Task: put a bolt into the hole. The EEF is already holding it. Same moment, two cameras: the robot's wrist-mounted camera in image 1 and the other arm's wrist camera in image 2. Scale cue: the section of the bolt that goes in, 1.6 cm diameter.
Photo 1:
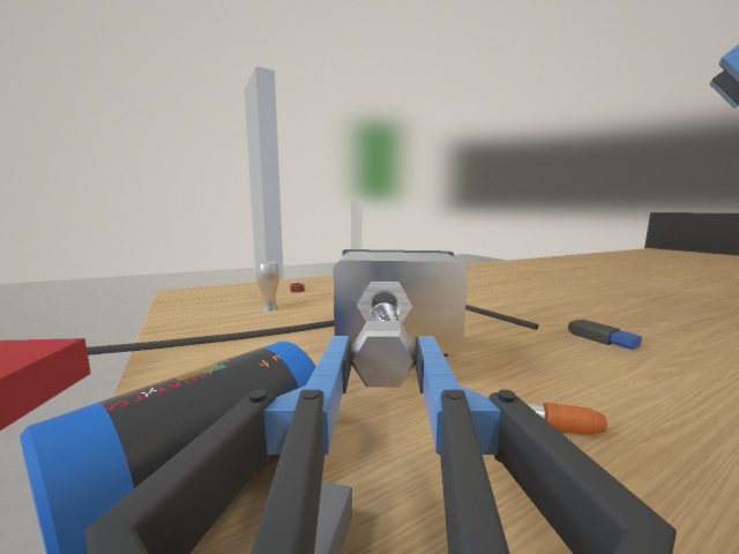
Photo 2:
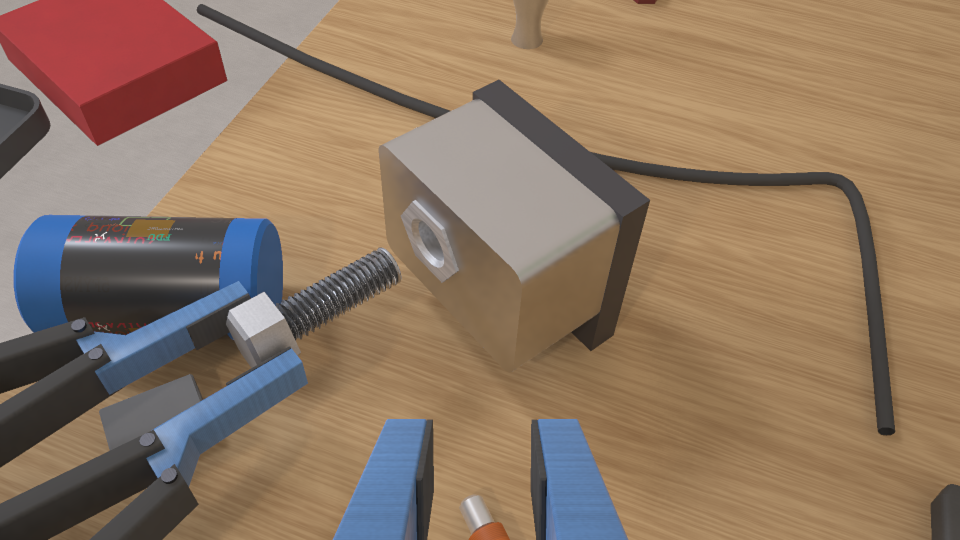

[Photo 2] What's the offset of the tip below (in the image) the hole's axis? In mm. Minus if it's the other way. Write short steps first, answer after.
Tip at (390, 264), hole at (427, 243)
Gap along the axis ≈ 17.3 mm
Pushed straight in, it lands at (427, 244)
Its miss has a component of 0.6 px down in the image
Scale that way ≈ 2.57 px/mm
Offset = 0.6 / 2.57 = 0.2 mm
Answer: +0.2

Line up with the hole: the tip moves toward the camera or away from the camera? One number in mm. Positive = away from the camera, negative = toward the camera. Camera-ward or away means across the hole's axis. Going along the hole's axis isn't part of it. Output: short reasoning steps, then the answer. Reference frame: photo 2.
Photo 2: tip at (390, 264), hole at (427, 243)
Photo 1: tip at (384, 315), hole at (384, 305)
Let g be the gap along the axis, d the offset away from photo 2's camera, and s the offset downward in photo 2
s ≈ 0.2 mm
In photo 2 it looks 16.3 mm out along the axis: 0.93 g + 0.38 d = 16.3
In photo 1 it looks 5.4 mm out along the axis: 0.28 g + 0.77 d + 0.57 s = 5.4
Solving: g = 17.3 mm, d = 0.6 mm
Answer: -0.6

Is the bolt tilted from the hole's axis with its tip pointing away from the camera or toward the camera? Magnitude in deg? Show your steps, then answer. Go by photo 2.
Tip at (390, 264)
50 mm back along its center line: (273, 329)
If it were straight, that would be at (274, 330)
The difference has a component of 0.1 px away from the camera
At about 0.51 px/mm, that's 0.1 / 0.51 = 0.2 mm
Its tail end leans asin(0.2 / 50) = 0° that way
Answer: 0 degrees
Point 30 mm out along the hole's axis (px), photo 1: (384, 320)
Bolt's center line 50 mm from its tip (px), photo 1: (383, 349)
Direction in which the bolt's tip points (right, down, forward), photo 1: [0.01, -0.19, 0.98]
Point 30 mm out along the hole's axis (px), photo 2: (362, 279)
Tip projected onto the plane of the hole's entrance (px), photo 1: (384, 306)
